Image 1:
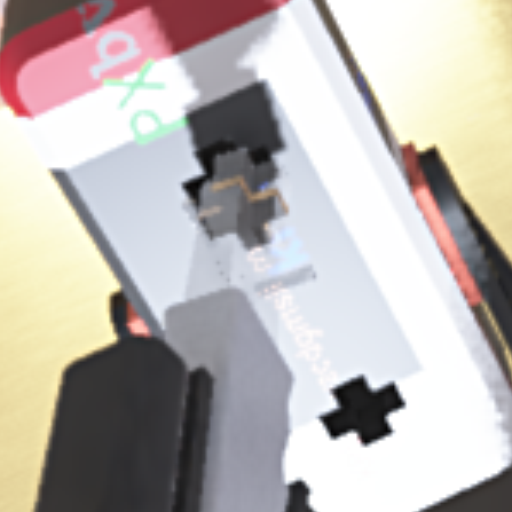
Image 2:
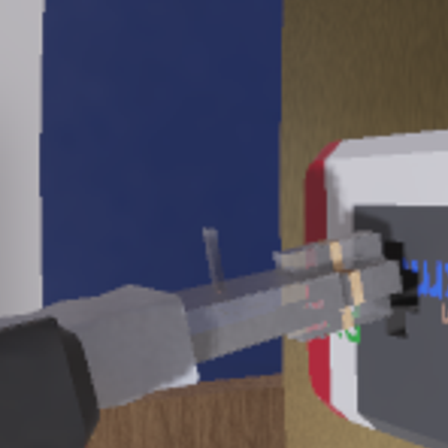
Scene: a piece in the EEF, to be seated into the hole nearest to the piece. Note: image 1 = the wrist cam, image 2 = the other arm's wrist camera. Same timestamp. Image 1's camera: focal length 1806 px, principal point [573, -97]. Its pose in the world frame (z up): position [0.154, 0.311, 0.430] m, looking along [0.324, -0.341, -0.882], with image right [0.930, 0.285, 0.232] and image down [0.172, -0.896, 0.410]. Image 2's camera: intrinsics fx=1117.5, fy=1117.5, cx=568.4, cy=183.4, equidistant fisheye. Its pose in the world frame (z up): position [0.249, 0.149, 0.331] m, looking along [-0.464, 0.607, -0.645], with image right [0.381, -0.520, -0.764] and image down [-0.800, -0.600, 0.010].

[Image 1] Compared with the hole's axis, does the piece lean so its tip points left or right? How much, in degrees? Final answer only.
Right, 7.5 degrees
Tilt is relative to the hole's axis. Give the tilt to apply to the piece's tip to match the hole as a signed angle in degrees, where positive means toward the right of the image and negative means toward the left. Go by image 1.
-7.5°
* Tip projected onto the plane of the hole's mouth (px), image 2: [393, 271]
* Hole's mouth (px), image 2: [395, 289]
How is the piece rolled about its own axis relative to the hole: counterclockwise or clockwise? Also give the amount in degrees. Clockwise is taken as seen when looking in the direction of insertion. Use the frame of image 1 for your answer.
Clockwise, 1.2 degrees
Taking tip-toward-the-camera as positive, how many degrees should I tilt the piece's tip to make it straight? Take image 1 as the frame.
-8.4 degrees
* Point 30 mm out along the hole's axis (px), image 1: [248, 362]
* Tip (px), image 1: [246, 180]
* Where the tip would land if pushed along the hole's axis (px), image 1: [245, 171]
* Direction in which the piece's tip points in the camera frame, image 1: [-0.09, -0.51, 0.85]
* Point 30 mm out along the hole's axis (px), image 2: [85, 307]
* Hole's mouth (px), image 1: [231, 179]
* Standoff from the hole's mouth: 1.8 mm
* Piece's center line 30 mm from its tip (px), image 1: [224, 410]
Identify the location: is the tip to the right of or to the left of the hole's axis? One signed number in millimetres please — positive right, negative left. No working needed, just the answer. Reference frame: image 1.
+1.5
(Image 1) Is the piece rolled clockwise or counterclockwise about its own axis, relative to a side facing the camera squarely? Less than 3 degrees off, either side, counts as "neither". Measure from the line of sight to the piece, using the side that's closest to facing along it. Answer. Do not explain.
Counterclockwise
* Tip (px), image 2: [377, 272]
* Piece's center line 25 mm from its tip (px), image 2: [135, 338]
